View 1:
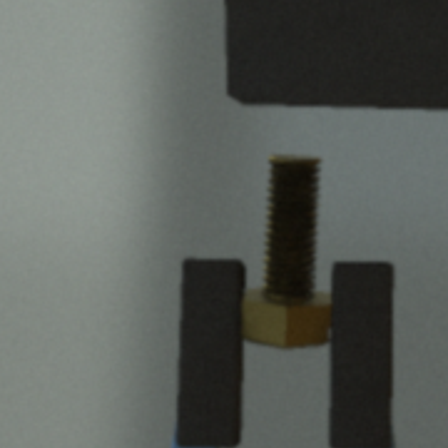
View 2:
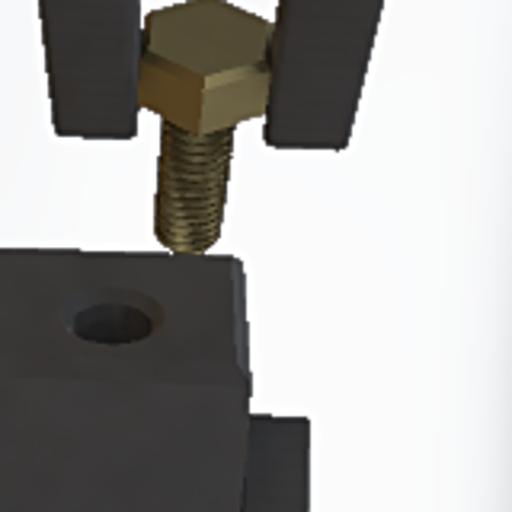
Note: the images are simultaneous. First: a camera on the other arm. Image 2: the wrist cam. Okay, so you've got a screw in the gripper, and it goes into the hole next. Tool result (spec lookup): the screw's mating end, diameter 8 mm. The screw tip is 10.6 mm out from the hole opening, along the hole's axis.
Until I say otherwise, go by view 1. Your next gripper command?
Tilt the screw's tail end 2 degrees right and 16 degrees farther from the camera, pivoting on its tip. Move the screw 8.1 mm right and 1.5 mm closer to the camera. Then guide it straight in.
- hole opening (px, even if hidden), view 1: (355, 87)
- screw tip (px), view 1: (295, 157)
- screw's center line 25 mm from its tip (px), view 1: (286, 329)
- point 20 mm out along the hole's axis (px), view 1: (350, 223)
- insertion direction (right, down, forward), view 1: [0.01, -0.90, -0.43]
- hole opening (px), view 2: (112, 314)
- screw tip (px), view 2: (187, 231)
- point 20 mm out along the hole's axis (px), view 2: (115, 156)
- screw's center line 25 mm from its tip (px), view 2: (206, 45)
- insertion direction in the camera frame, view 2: [-0.02, 0.78, 0.63]
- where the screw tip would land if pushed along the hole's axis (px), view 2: (182, 311)
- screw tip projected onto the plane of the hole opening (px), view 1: (295, 83)
